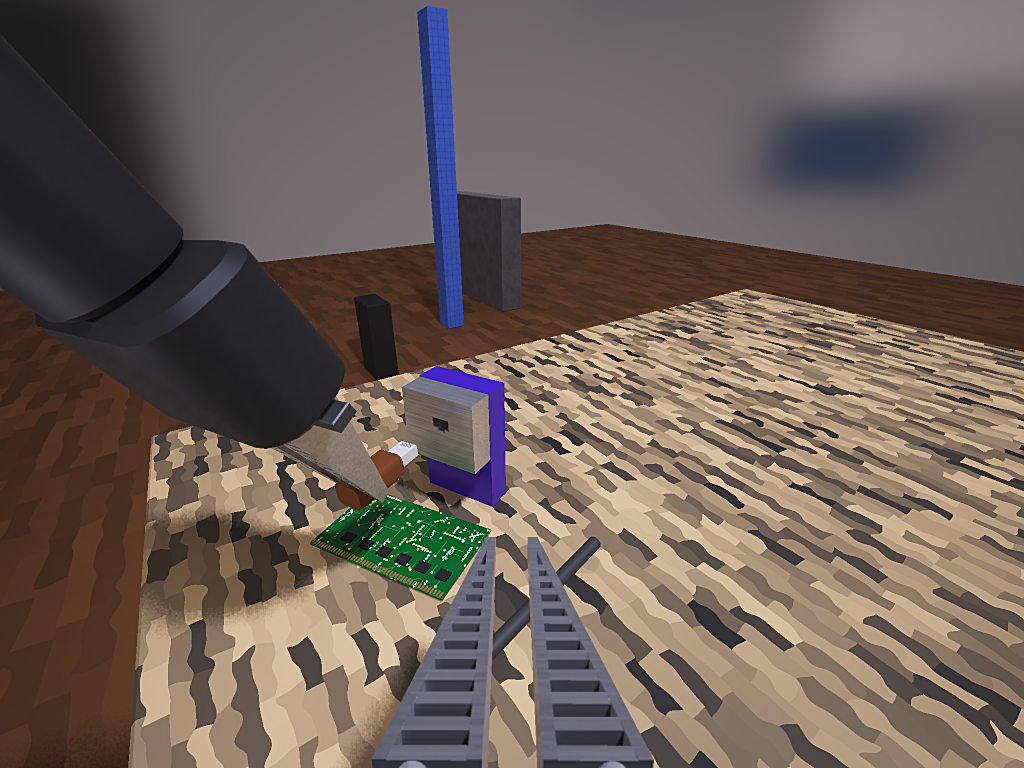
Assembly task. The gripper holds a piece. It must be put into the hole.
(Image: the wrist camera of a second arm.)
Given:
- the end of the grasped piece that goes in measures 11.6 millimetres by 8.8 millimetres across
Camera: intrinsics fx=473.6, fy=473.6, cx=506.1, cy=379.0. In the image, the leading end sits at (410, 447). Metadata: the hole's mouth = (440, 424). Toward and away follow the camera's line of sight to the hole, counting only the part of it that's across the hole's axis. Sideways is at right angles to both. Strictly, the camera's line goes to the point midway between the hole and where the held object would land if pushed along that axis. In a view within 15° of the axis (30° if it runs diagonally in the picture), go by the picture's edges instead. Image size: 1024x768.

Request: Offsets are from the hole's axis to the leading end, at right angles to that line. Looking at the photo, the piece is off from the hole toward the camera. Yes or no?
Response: No

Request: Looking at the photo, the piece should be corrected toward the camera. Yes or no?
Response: Yes

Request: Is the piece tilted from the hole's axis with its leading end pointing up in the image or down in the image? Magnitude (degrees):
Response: Up, 2 deg

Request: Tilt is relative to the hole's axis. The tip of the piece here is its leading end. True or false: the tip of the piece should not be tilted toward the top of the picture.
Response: True

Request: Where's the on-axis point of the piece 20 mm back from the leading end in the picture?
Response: (386, 466)

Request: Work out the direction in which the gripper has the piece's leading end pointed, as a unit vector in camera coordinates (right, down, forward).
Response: [0.51, -0.42, 0.75]

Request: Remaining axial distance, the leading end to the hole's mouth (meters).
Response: 0.026 m

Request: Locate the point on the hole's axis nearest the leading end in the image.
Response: (412, 444)

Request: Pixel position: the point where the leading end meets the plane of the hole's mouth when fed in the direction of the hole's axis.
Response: (437, 427)

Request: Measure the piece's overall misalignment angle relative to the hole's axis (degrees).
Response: 3 deg
